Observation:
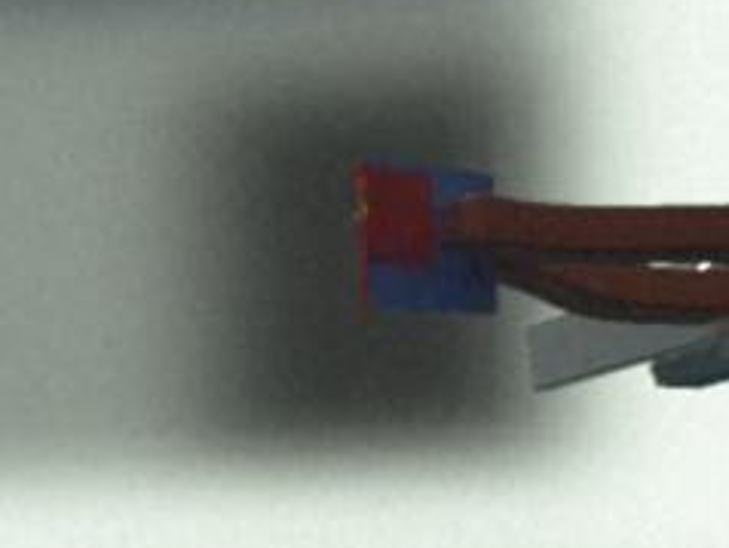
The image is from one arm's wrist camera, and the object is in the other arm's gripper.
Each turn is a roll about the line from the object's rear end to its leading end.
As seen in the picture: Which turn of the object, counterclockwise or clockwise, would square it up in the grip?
counterclockwise

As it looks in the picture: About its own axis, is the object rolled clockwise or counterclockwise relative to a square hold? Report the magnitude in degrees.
clockwise, 8°

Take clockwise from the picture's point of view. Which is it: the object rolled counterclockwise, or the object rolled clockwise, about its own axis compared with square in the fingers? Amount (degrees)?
clockwise, 8°
